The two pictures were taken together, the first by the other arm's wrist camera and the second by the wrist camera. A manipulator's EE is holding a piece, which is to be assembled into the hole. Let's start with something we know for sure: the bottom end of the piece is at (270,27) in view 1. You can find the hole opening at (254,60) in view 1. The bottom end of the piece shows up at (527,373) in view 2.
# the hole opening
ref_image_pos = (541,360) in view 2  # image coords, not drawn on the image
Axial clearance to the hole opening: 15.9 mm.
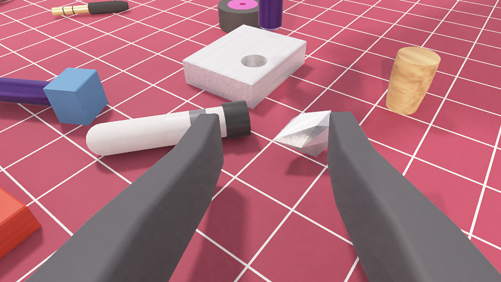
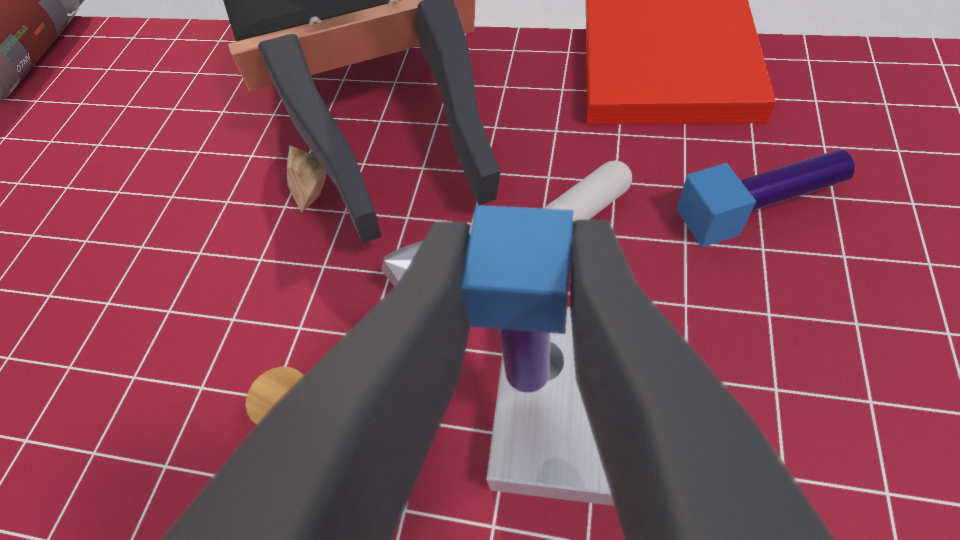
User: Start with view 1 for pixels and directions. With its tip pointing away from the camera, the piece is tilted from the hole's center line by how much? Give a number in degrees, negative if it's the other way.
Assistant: 0
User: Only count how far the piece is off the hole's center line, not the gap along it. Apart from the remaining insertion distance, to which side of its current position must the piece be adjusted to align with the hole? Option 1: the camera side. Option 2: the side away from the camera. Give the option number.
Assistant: 1
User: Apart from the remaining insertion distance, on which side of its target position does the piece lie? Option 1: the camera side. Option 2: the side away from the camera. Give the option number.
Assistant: 2
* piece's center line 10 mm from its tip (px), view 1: (270,8)
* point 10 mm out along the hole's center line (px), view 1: (254,44)
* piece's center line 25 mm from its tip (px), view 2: (525,336)
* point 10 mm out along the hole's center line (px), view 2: (540,347)
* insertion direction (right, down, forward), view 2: [0.10, 0.54, 0.84]
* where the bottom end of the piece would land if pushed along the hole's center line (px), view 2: (529,393)
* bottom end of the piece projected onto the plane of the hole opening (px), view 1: (269,54)
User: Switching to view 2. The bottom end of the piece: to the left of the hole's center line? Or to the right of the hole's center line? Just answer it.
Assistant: left
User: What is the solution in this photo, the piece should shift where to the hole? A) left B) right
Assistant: B
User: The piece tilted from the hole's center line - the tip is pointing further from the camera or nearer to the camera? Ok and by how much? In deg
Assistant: 0°
